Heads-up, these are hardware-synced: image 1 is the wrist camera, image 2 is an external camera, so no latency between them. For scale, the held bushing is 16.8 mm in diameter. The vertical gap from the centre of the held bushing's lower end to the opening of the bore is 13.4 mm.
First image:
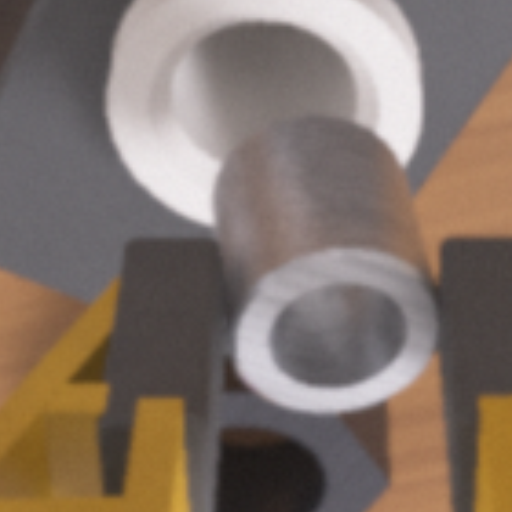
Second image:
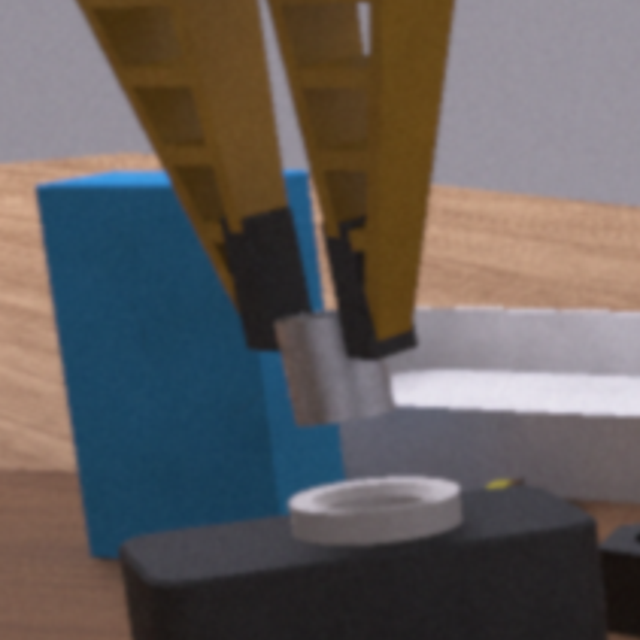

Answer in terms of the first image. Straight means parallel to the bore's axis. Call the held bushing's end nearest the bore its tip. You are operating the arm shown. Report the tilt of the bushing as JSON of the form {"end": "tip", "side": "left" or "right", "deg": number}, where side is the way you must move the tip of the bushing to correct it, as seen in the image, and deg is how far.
{"end": "tip", "side": "right", "deg": 7}

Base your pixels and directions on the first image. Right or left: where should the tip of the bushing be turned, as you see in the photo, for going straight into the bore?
right
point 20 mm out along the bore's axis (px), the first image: (259, 252)
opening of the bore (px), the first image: (264, 111)
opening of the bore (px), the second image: (374, 495)
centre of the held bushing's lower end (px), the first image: (309, 197)
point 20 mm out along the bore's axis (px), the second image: (361, 379)
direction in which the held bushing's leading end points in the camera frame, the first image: [-0.15, -0.66, 0.74]
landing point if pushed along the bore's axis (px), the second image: (356, 493)
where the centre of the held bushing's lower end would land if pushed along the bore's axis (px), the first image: (309, 106)
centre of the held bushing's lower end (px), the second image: (346, 417)
